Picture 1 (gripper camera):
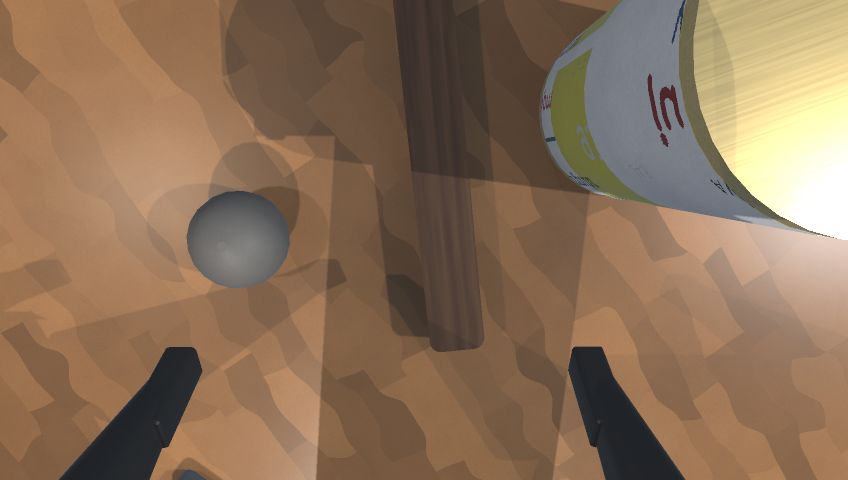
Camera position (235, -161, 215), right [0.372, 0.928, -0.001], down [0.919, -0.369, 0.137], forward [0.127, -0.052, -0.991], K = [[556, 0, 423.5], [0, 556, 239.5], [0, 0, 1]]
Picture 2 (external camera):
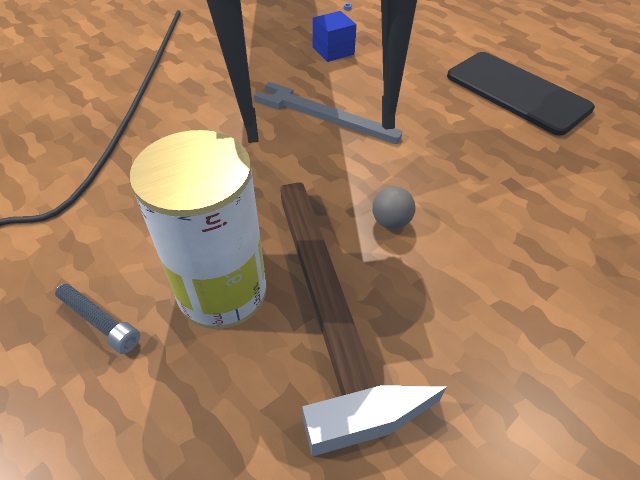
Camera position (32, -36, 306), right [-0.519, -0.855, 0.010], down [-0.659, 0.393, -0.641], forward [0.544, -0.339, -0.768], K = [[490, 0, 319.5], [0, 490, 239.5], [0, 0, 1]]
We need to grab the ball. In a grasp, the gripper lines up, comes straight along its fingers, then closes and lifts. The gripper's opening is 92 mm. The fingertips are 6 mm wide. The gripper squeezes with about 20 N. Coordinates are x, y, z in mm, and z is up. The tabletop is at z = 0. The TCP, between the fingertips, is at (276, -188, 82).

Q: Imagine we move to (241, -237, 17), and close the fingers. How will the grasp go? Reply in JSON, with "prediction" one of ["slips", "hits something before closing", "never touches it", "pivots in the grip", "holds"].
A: {"prediction": "holds"}

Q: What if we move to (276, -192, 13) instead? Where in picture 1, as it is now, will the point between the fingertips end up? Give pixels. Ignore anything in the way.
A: (389, 297)

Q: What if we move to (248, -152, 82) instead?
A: (480, 201)
